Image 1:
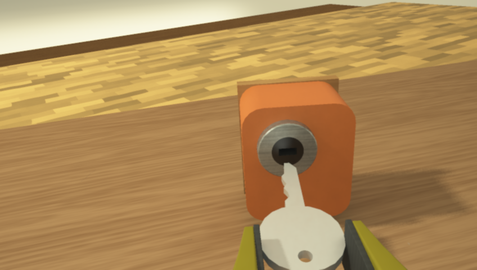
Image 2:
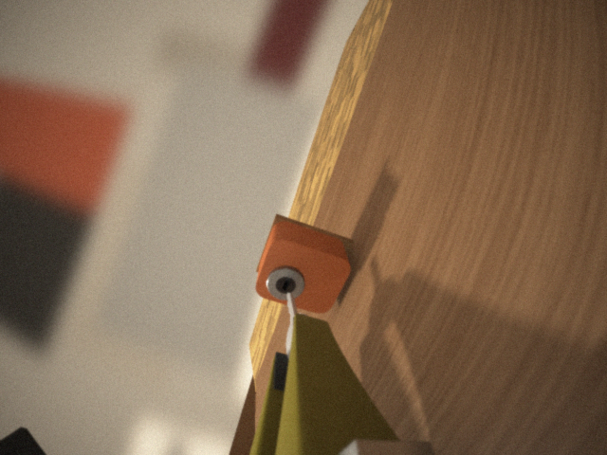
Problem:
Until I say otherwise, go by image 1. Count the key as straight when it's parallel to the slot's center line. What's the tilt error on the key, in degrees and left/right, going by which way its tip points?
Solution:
3° right

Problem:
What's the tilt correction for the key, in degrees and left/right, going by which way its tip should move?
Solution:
3° left

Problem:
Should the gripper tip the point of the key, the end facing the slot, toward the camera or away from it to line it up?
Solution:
Away from it

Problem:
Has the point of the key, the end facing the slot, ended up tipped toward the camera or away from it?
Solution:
Toward the camera

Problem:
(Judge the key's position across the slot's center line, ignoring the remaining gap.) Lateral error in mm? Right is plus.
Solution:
-2 mm

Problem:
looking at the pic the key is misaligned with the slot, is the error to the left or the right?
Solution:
to the left

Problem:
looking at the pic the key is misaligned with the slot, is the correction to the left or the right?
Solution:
to the right

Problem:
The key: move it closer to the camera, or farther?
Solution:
Closer

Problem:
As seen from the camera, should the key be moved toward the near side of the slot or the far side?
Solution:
near

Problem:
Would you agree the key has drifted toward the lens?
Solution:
No
